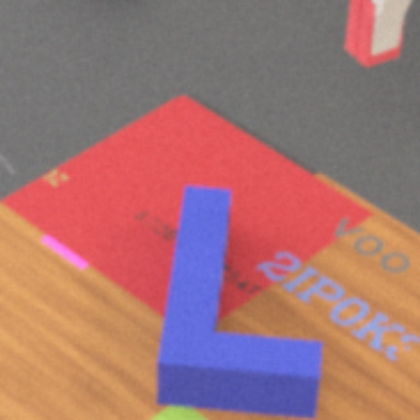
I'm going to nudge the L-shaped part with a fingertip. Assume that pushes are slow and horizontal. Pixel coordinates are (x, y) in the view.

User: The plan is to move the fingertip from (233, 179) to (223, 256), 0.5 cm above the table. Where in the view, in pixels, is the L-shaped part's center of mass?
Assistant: (214, 315)

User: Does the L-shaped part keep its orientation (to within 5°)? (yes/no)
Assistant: yes
